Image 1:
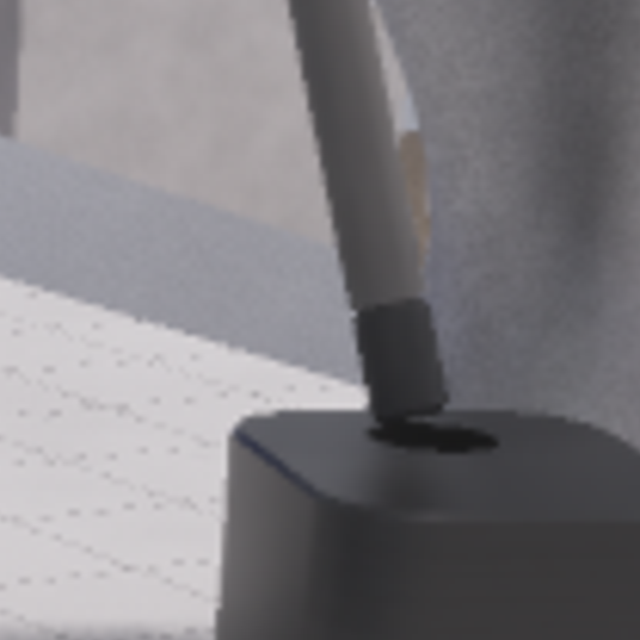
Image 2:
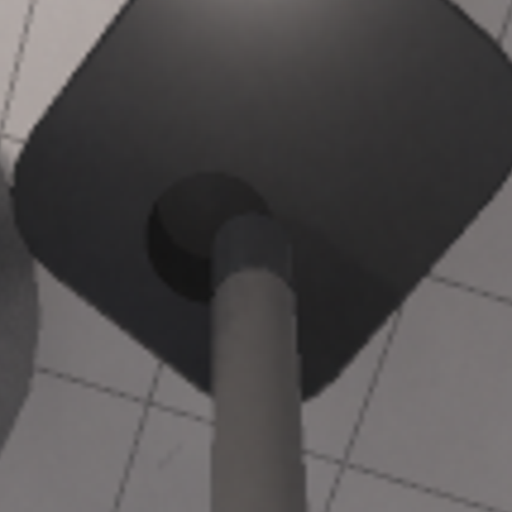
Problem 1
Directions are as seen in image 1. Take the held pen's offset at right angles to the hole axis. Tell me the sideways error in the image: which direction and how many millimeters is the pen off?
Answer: Left, 2 mm
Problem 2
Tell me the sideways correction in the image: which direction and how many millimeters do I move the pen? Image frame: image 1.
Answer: Right, 2 mm
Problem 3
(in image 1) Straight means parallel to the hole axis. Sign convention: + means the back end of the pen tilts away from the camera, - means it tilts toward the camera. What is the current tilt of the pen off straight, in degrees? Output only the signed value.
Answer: +9
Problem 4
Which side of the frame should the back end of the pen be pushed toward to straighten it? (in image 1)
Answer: Right
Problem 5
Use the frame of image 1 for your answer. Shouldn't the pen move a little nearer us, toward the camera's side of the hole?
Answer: No
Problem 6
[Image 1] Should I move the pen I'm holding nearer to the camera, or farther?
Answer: I should move it farther.
